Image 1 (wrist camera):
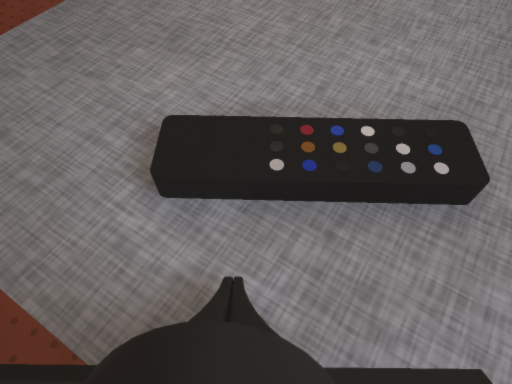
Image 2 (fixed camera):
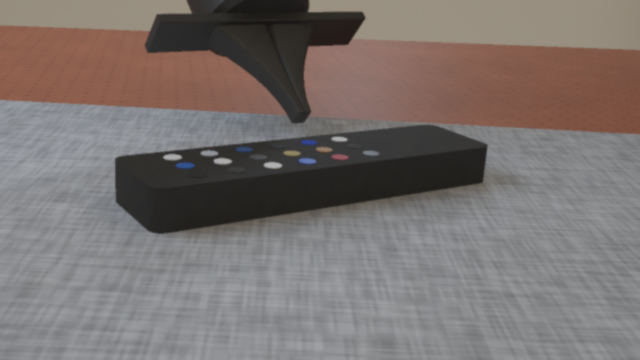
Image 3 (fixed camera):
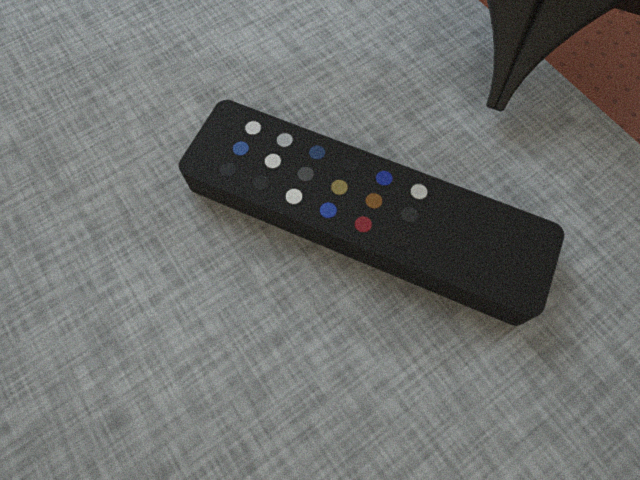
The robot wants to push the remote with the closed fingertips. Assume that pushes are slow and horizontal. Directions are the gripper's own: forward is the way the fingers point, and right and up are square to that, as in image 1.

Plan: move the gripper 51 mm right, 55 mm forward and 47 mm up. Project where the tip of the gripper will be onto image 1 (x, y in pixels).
(336, 153)

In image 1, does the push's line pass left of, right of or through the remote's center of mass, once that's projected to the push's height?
Right of it

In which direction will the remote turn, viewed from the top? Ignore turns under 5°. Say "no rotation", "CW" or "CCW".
CCW
